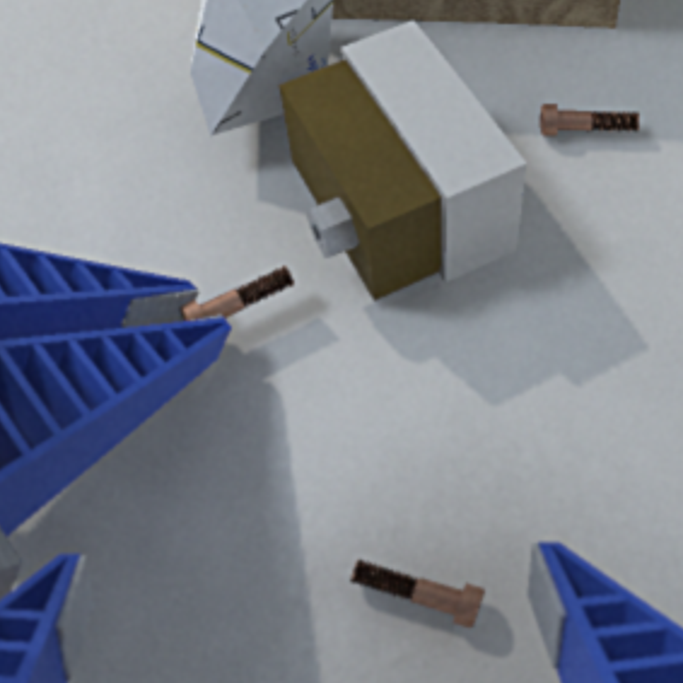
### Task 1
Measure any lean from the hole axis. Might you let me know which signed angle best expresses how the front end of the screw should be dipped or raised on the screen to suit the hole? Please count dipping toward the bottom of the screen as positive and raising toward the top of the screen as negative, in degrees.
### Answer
+2°
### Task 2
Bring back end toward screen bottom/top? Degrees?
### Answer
Toward screen top, 2°
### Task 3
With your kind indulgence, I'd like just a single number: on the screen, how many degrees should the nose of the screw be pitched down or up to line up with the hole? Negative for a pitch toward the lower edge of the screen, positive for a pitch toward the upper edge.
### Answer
-2°
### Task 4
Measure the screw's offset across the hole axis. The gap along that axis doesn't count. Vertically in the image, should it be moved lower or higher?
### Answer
Higher
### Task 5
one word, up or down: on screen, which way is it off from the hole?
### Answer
down
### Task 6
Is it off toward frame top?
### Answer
No
